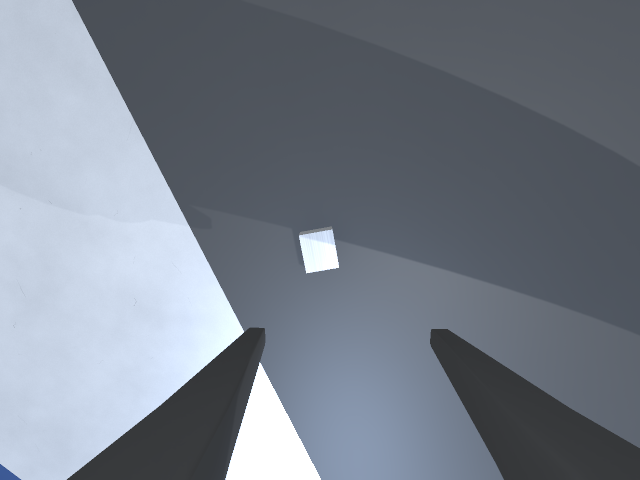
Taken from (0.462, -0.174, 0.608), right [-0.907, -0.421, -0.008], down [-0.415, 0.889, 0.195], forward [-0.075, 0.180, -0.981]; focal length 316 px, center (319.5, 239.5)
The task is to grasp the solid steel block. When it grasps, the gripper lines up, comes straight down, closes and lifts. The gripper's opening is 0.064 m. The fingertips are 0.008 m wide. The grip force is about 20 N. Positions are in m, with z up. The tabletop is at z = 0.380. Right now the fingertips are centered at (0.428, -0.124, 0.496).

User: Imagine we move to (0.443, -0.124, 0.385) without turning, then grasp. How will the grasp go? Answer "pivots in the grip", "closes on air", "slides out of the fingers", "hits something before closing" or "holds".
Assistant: holds

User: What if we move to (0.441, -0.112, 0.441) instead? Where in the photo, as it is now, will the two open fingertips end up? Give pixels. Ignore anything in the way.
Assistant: (253, 296) and (367, 296)

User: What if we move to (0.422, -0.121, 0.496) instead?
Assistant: (276, 347) and (440, 348)

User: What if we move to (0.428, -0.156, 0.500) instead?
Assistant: (298, 266) and (478, 267)
